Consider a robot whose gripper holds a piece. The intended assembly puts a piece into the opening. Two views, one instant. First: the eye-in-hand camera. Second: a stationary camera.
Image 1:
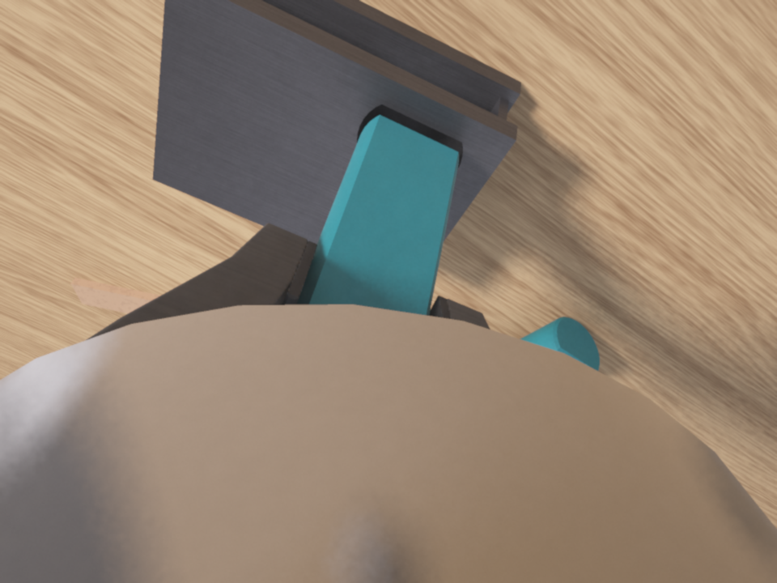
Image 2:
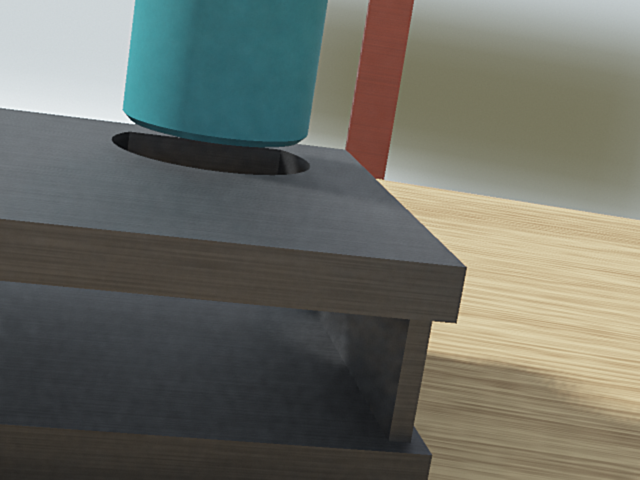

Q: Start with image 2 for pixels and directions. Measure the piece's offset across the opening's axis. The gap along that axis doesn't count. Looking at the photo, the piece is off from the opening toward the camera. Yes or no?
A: No
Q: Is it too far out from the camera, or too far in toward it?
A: Too far out from the camera, 1 mm.
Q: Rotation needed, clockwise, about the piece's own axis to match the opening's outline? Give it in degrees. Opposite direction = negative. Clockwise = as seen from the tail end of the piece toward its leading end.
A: 0.0
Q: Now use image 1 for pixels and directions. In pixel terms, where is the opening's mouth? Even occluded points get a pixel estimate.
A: (409, 148)
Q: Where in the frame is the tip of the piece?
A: (408, 153)
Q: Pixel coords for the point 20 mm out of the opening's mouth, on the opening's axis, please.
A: (396, 190)
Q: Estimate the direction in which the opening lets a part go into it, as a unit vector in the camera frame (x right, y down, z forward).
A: [0.19, -0.75, 0.63]
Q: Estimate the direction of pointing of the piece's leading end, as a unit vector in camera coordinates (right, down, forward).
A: [0.20, -0.75, 0.63]
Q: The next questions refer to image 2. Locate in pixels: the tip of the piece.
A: (214, 128)
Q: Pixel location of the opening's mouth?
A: (211, 151)
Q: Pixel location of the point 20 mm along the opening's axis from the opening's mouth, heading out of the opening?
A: (228, 28)
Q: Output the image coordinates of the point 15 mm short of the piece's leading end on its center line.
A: (227, 36)
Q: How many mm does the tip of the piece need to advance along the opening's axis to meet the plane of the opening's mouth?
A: 4 mm
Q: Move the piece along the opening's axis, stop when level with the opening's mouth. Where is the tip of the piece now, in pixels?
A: (211, 150)
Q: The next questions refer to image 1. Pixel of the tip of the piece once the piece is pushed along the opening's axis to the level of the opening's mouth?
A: (410, 146)
